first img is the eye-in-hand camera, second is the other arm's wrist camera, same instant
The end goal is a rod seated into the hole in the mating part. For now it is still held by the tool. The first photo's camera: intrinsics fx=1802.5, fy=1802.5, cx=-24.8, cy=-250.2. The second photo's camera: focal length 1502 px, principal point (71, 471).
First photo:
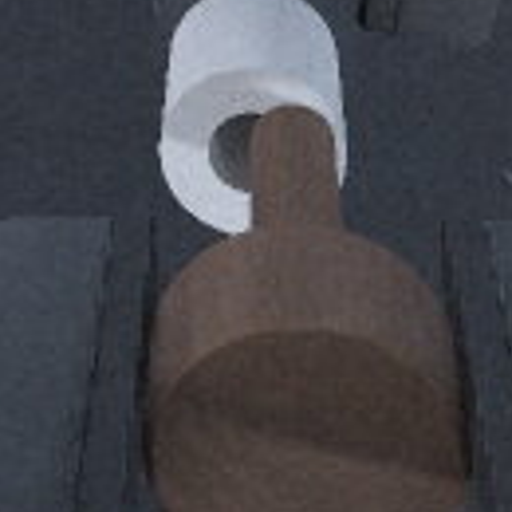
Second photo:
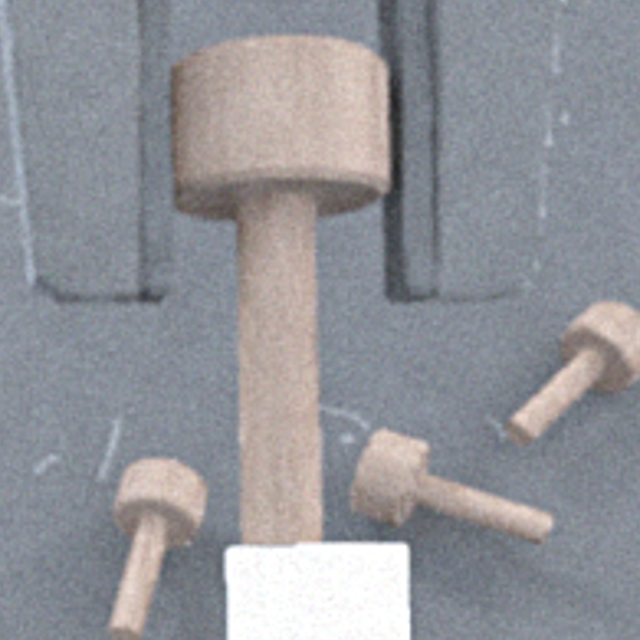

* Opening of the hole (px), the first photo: (252, 153)
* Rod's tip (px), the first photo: (292, 141)
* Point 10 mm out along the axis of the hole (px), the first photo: (251, 242)
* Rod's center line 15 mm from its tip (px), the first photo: (298, 282)
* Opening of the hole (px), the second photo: (315, 548)
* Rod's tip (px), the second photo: (281, 546)
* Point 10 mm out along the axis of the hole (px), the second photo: (312, 384)
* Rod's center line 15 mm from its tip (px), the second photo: (276, 299)
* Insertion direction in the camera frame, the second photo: [0.02, 1.00, -0.04]
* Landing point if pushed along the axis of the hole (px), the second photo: (281, 548)
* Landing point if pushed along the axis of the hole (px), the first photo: (292, 140)

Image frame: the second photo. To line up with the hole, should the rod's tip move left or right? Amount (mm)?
2.0 mm right

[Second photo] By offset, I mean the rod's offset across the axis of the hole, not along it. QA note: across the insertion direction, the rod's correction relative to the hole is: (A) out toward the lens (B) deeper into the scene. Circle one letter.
B

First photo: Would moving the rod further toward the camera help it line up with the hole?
No

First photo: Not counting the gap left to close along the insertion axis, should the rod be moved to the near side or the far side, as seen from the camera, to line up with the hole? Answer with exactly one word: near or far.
far
